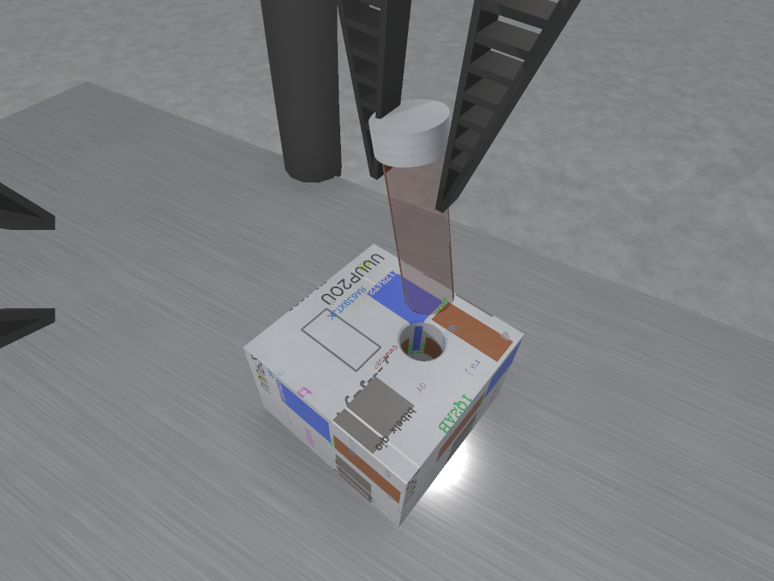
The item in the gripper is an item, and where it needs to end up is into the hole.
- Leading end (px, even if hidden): [429, 298]
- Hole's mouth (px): [422, 339]
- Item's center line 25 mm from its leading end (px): [424, 257]
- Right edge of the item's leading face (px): [451, 298]
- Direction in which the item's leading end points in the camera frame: [0.14, 0.72, 0.68]
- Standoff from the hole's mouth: 35 mm
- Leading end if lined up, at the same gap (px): [429, 298]
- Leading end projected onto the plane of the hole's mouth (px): [423, 339]

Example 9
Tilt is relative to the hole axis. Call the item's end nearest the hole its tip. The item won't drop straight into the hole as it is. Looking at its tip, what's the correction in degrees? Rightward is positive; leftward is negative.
-11°

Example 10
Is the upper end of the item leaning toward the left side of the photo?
Yes

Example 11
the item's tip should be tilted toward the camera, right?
no

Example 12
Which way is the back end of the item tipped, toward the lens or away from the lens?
Away from the lens
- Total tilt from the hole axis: 11 deg
